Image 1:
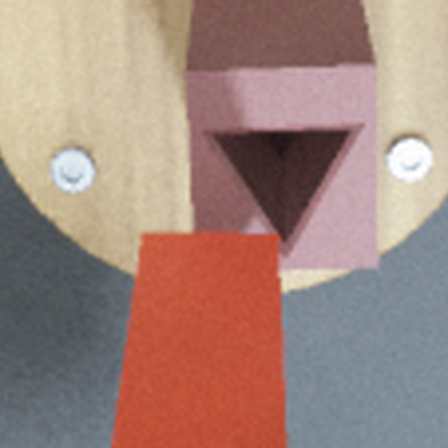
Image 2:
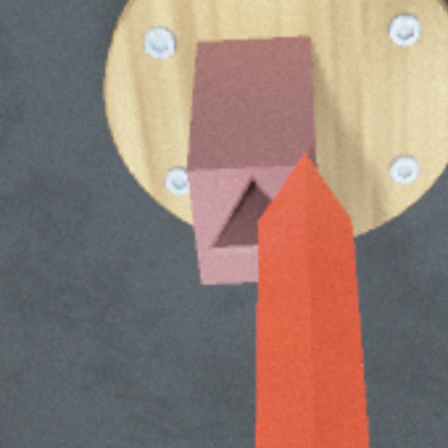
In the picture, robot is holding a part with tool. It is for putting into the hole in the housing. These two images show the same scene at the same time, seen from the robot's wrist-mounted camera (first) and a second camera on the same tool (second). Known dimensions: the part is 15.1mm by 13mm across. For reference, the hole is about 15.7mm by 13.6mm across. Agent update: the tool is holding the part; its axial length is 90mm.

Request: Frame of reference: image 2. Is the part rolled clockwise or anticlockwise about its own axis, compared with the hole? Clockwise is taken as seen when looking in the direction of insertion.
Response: clockwise
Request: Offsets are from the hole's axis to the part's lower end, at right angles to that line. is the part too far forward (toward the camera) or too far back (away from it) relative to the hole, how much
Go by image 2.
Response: too far forward, 9.7 mm
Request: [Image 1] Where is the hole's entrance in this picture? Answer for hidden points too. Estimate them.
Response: [283, 171]
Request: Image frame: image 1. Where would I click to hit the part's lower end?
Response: [210, 267]
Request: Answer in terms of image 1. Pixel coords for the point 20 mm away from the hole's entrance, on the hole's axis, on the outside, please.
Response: [286, 235]
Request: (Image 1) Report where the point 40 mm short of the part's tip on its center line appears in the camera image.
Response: [202, 426]
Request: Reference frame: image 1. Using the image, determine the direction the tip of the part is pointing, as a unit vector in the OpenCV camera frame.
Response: [0.03, -0.41, 0.91]
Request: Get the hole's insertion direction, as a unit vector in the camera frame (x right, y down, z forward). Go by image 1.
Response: [0.03, -0.41, 0.91]
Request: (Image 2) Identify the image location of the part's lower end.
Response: [305, 196]
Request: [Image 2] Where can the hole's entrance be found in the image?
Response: [256, 226]
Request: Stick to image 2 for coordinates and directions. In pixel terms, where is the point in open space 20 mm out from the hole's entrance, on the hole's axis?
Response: [255, 304]
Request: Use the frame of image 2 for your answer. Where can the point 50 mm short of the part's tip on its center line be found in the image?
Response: [312, 422]
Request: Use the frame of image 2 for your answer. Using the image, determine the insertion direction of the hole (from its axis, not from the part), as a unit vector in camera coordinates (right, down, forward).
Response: [-0.03, -0.69, 0.73]
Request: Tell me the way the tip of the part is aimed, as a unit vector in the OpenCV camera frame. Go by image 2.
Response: [-0.03, -0.69, 0.73]
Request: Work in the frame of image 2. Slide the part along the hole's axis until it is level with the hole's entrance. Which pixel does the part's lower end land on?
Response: [304, 178]
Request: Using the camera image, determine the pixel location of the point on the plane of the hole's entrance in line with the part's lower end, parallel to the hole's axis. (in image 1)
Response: [210, 251]
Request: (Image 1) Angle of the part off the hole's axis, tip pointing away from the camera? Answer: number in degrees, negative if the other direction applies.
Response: 0
